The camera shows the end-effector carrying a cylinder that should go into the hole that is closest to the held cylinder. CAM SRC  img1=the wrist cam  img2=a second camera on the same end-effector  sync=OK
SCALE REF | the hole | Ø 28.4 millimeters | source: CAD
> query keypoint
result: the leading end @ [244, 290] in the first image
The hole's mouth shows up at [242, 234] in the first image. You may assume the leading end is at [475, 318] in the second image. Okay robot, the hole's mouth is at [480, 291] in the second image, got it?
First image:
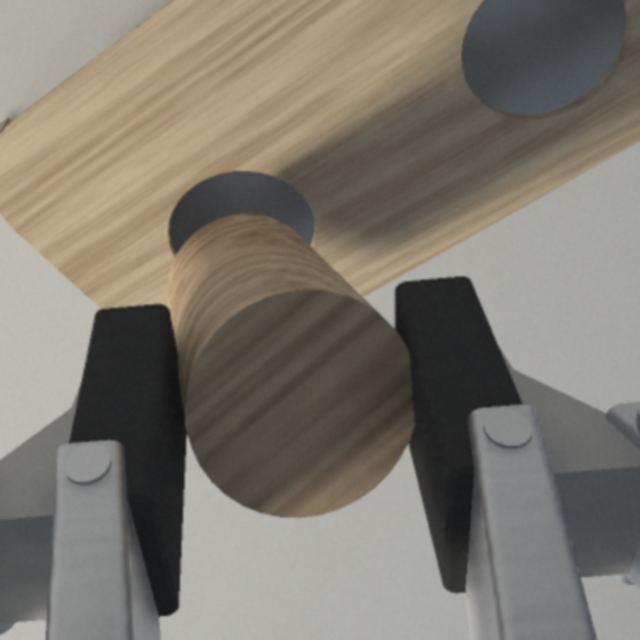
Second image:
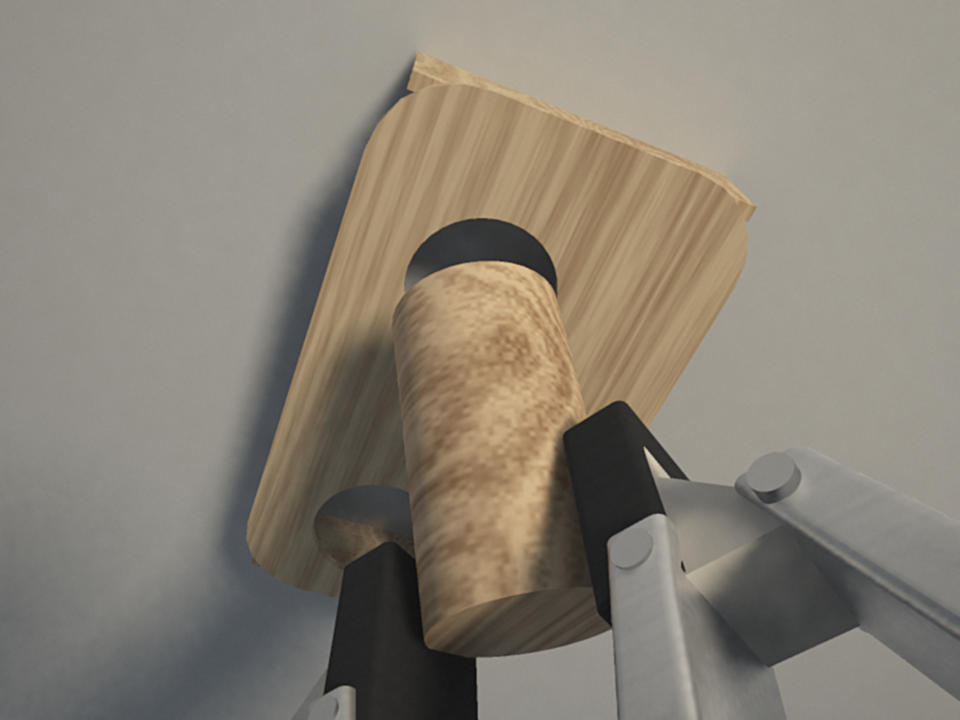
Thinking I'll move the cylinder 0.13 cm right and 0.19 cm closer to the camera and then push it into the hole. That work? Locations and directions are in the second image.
Not yet. That move goes the wrong way. Tilt the cylinder's back end 6° left and 24° closer to the camera, pivoting on its leading end. Move the cylinder 0.13 cm right and 0.19 cm farther from the camera. Then push it straight in.
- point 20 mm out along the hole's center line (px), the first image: [244, 302]
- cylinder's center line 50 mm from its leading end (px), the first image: [302, 402]
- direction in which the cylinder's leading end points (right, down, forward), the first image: [-0.13, -0.12, 0.98]
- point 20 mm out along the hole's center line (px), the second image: [484, 345]
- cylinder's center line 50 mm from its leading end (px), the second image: [529, 618]
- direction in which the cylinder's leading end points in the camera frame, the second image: [-0.14, -0.81, 0.57]
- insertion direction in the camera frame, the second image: [-0.02, -0.51, 0.86]
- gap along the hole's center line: 1.41 cm
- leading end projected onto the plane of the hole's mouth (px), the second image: [473, 282]
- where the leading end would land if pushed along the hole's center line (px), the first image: [243, 243]
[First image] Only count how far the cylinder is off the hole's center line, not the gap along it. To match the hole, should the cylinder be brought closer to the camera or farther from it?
Closer
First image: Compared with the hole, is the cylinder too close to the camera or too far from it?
Too far
